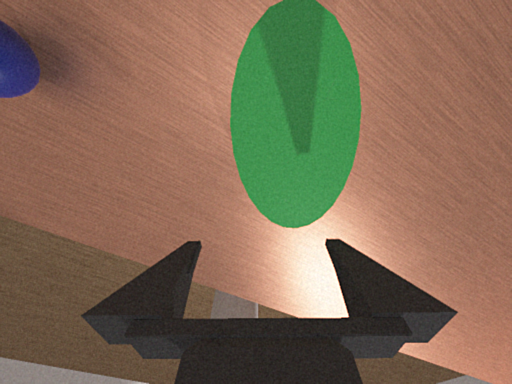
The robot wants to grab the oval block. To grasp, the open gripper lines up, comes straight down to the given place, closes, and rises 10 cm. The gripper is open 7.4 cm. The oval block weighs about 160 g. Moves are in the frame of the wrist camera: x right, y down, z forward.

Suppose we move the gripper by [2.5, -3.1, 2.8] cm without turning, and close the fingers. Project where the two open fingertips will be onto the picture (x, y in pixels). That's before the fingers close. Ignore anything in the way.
[245, 191] and [345, 189]

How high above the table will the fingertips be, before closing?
1.2 cm

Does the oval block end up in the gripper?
Yes.
